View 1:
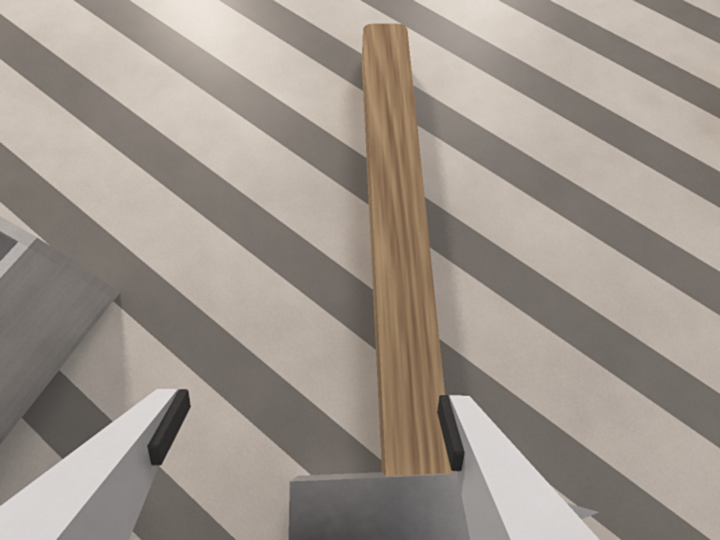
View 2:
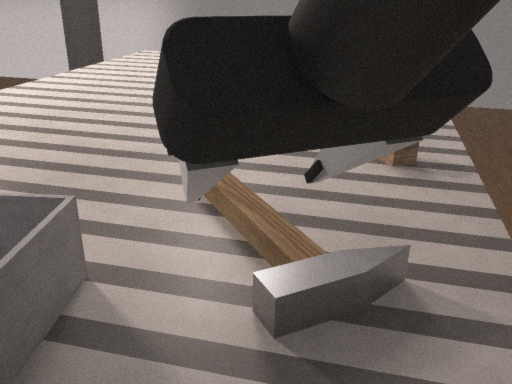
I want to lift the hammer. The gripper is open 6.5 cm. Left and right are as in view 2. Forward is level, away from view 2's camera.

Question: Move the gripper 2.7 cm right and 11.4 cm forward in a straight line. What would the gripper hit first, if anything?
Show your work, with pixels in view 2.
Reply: Path of the gripper's tip: (254, 187) to (288, 130)
Height above the table: 6.7 cm to 6.7 cm
Nothing is in the way.
Answer: Nothing
